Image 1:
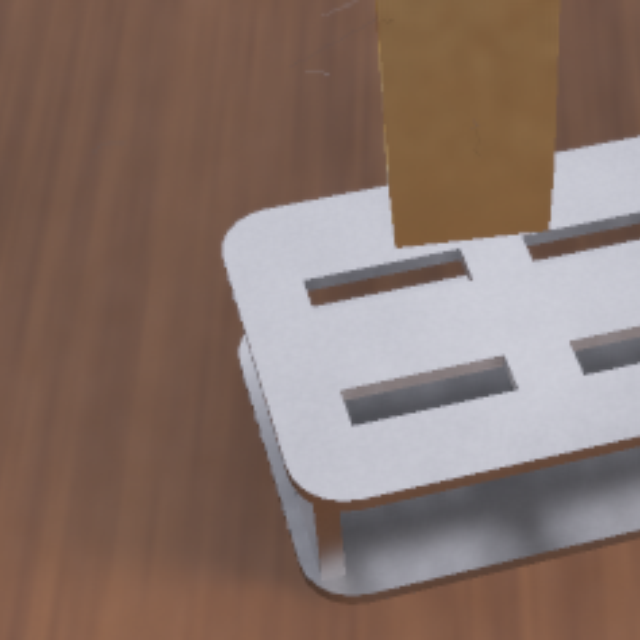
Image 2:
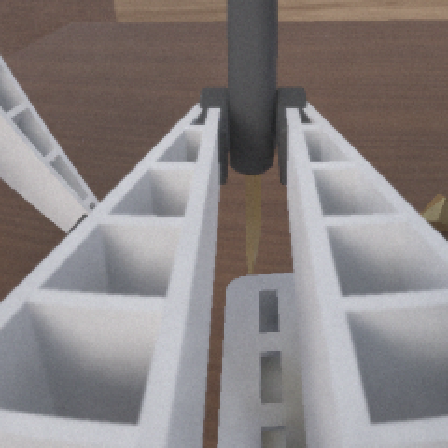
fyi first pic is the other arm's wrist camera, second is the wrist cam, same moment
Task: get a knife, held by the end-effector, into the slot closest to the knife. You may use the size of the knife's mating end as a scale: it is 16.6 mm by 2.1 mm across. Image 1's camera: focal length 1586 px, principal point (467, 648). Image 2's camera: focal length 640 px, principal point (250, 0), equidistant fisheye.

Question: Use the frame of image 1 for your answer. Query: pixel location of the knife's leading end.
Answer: (471, 236)

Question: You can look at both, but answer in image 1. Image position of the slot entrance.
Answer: (429, 390)

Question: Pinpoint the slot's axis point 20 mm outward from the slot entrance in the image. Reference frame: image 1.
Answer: (427, 262)

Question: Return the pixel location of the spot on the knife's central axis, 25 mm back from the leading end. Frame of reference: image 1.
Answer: (468, 13)

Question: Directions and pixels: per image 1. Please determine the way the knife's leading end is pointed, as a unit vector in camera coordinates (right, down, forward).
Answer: [0.02, 0.60, 0.80]

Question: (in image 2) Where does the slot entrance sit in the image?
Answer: (268, 310)

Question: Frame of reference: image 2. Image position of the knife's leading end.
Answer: (254, 256)

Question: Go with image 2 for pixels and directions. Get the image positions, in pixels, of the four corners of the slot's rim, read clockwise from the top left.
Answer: (259, 290), (277, 289), (279, 331), (259, 333)

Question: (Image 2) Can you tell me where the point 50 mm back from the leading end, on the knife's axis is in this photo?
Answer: (253, 92)

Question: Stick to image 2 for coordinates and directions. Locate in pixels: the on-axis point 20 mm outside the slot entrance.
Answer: (263, 260)

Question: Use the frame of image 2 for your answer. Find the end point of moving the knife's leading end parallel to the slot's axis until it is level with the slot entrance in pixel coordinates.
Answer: (261, 320)

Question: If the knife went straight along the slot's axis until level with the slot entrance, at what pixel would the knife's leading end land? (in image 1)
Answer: (469, 397)

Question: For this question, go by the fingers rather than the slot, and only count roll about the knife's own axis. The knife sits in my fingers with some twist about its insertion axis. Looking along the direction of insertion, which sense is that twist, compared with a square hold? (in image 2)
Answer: Clockwise

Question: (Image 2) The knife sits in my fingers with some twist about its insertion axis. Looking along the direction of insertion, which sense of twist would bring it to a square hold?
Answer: Counterclockwise

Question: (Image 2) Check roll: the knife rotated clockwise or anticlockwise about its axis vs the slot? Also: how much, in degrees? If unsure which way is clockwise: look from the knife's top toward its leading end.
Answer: Clockwise, 7 degrees

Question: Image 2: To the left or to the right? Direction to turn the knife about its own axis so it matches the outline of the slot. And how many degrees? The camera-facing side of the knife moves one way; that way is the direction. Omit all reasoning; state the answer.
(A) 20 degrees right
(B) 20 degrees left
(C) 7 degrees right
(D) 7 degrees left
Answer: C

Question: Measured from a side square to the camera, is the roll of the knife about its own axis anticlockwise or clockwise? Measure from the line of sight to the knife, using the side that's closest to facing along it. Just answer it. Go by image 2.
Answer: Clockwise

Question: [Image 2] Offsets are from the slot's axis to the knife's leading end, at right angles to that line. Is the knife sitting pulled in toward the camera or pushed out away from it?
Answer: Pulled in toward the camera, 4.1 mm.

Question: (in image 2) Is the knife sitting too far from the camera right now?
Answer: No

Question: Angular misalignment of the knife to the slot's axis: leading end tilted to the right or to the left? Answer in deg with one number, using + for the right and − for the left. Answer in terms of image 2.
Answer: -5

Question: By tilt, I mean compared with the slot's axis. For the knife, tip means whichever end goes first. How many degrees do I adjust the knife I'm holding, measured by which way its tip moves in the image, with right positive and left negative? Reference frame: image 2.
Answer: 5°

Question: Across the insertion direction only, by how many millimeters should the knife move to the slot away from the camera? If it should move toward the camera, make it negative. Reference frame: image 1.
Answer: +1.1 mm

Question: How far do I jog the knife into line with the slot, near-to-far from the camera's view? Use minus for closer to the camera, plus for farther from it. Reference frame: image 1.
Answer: +1.1 mm
